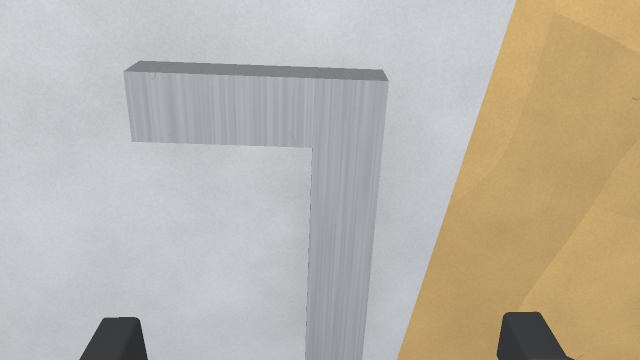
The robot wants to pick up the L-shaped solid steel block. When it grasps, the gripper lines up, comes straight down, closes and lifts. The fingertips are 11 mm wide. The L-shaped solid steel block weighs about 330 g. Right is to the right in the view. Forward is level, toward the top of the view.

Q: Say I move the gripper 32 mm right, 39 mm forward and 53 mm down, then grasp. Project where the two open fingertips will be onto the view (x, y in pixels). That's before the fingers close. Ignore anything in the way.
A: (287, 112) and (566, 108)

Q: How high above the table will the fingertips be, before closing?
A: 3 mm

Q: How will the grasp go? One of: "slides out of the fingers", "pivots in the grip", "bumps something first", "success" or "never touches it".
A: bumps something first

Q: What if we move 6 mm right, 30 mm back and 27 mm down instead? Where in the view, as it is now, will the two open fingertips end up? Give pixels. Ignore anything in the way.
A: (205, 354) and (476, 350)
